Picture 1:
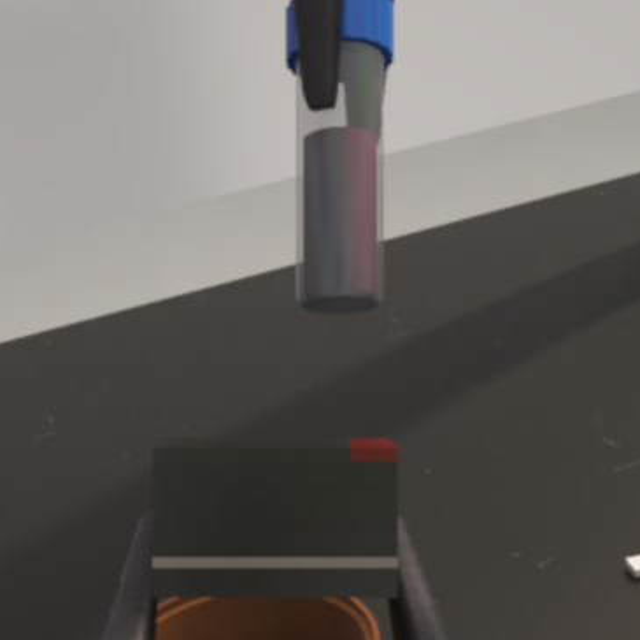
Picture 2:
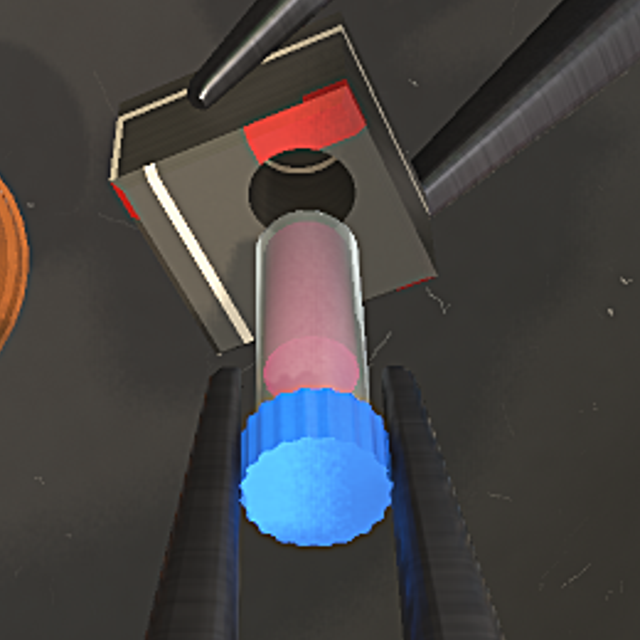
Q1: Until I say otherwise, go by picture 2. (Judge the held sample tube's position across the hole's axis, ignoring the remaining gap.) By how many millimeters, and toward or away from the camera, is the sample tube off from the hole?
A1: 4.7 mm toward the camera.
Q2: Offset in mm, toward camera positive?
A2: 4.7 mm
